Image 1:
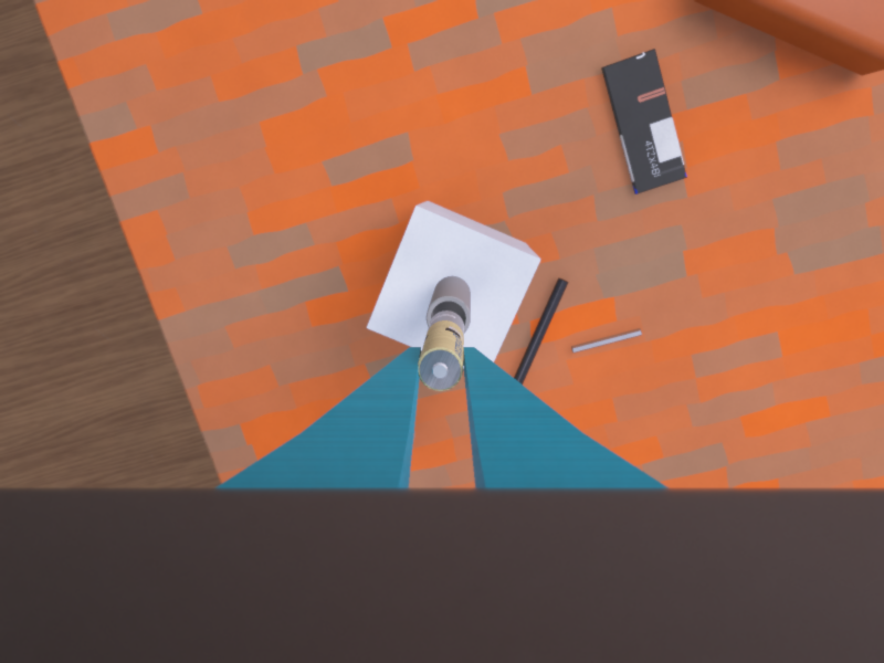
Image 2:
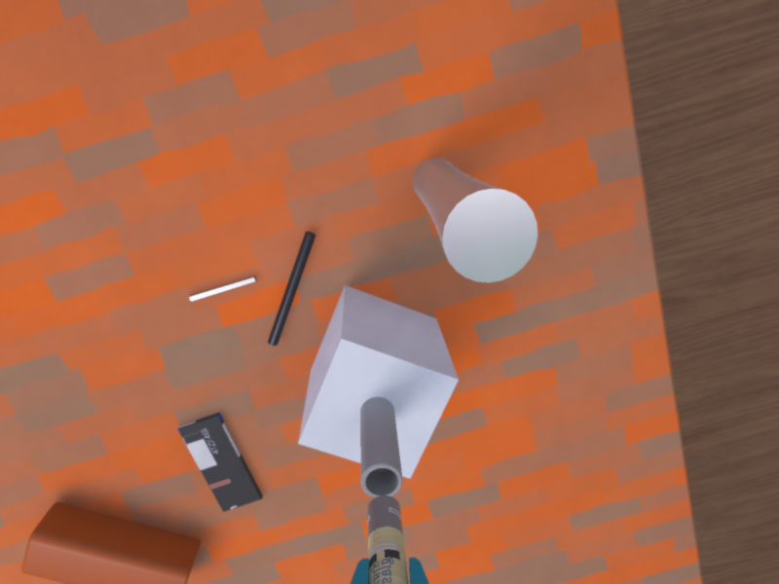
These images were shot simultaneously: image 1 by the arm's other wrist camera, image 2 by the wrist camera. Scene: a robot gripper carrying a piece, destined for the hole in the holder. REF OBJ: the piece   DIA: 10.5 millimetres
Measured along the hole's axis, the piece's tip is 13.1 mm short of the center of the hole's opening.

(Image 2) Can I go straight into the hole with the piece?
Yes. It's lined up and straight, so slide it straight in.
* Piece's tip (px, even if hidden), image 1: (446, 327)
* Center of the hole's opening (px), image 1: (448, 318)
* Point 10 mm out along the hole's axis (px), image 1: (447, 325)
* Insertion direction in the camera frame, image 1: [0.04, -0.22, 0.97]
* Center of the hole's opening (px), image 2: (381, 481)
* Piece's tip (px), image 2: (383, 508)
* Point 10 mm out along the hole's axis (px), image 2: (383, 501)
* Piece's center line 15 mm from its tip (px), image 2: (386, 543)
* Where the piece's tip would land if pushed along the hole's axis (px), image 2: (382, 481)
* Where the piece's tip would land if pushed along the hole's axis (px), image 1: (448, 318)
